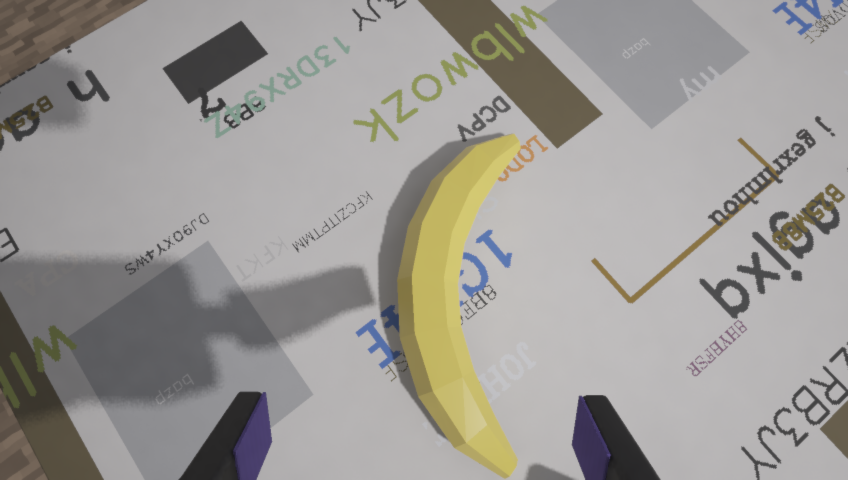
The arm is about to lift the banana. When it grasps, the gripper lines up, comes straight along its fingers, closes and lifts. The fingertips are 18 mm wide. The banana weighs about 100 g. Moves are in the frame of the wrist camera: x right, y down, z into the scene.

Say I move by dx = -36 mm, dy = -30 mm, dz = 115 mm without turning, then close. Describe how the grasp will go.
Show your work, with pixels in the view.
Open fingertips: (273, 281) and (439, 282)
Their height above the table: 12 mm
Way in: a finger hits the banana at (446, 321).
Answer: A finger hits the banana on the way in.

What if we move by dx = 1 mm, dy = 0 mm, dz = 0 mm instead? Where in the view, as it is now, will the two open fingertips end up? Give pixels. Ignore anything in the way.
(272, 416) and (578, 419)

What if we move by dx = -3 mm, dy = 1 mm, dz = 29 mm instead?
(289, 389) and (541, 391)

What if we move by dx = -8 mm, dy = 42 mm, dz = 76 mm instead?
(306, 446) and (503, 448)

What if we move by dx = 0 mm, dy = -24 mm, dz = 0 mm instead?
(269, 336) and (574, 339)

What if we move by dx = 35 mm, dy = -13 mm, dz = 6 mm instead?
(388, 368) and (682, 372)

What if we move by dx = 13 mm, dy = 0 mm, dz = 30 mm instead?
(333, 385) and (584, 388)

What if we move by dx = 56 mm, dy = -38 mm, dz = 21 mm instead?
(454, 281) and (719, 284)

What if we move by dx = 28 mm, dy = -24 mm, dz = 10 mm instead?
(368, 329) and (652, 332)
